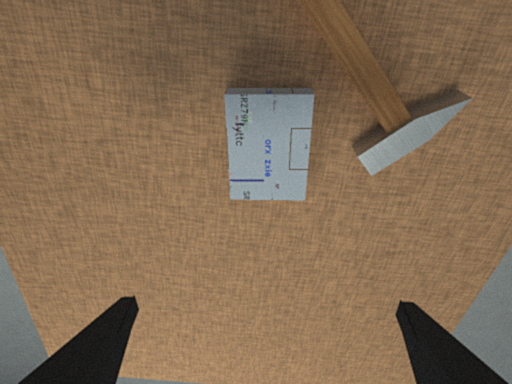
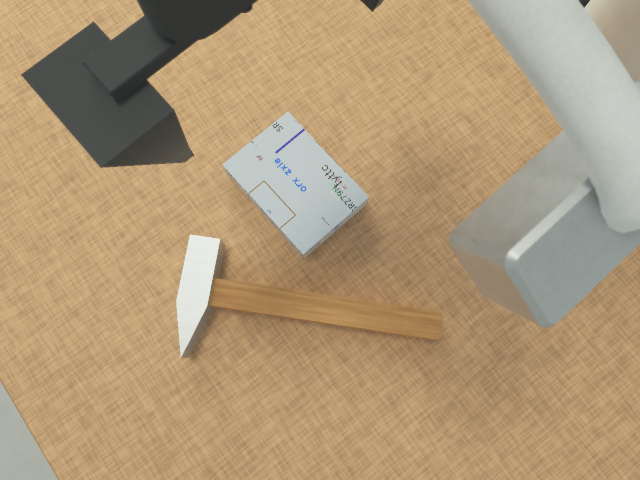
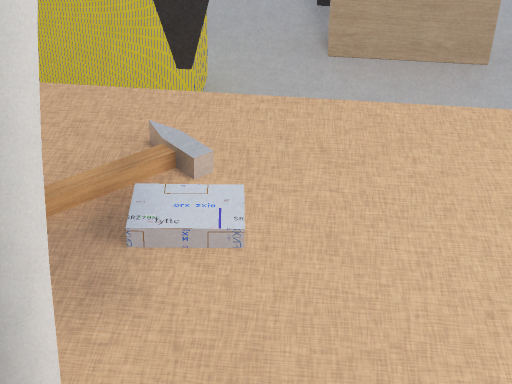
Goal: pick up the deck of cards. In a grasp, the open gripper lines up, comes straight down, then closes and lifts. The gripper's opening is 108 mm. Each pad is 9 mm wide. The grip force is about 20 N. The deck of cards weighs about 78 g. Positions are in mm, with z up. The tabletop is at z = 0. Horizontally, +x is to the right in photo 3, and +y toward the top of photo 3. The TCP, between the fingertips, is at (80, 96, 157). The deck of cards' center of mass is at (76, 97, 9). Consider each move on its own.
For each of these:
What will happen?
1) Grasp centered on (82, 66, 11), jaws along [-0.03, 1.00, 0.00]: A finger hits the deck of cards on the way in.
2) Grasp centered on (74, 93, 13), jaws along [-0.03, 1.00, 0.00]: It's held firmly, and lifts cleanly.
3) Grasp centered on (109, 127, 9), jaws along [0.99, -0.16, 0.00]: It slips out as the fingers close.
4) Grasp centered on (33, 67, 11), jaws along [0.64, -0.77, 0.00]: It slips out as the fingers close.
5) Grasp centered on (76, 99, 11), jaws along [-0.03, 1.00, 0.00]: It's held firmly, and lifts cleanly.
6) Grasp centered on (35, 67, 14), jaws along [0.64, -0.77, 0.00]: It slips out as the fingers close.
